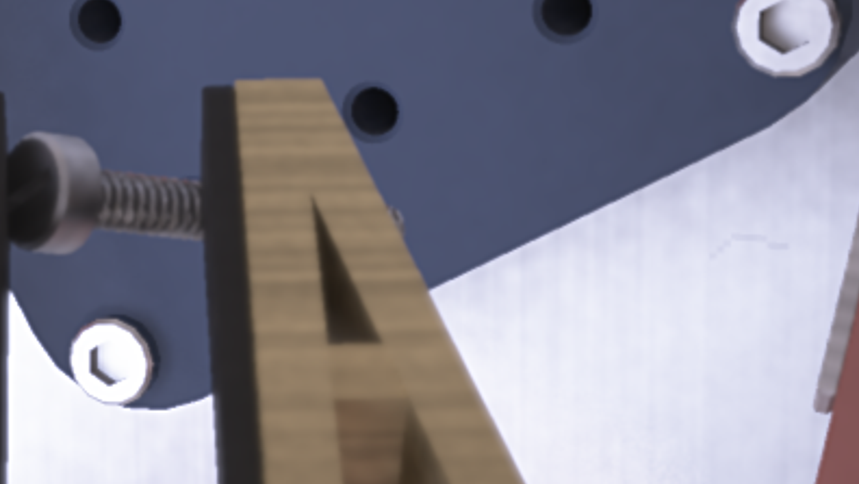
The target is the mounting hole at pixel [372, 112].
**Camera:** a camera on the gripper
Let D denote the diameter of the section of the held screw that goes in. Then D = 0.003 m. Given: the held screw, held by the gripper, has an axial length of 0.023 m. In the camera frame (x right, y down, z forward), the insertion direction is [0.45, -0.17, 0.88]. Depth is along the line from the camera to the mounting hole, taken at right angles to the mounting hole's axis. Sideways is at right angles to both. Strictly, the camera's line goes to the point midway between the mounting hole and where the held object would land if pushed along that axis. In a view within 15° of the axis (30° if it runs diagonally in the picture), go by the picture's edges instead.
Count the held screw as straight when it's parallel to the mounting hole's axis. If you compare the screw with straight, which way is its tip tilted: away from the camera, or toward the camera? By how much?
Toward the camera, 21.0 degrees
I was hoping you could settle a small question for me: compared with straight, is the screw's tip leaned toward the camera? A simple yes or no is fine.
Yes
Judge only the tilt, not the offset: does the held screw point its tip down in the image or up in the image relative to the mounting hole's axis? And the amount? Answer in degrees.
27.0° down
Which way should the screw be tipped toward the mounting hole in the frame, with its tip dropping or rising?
rising
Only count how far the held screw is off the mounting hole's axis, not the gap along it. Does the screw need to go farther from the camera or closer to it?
Farther from the camera, by 12.6 mm.
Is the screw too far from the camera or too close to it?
Too close to the camera, by 12.6 mm.
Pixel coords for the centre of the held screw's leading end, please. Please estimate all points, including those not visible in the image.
[386, 233]
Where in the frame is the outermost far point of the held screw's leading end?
[369, 247]
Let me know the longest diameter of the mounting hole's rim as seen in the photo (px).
49
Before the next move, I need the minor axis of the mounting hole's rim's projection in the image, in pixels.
47
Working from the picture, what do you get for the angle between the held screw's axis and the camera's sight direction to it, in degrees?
47.0
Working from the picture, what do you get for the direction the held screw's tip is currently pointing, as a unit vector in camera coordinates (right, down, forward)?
[0.84, 0.10, 0.54]
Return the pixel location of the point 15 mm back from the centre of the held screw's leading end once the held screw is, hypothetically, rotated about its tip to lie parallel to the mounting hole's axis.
[295, 293]
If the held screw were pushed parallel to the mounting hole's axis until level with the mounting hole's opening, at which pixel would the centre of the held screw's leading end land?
[578, 107]
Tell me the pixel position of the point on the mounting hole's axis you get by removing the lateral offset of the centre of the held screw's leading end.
[134, 234]
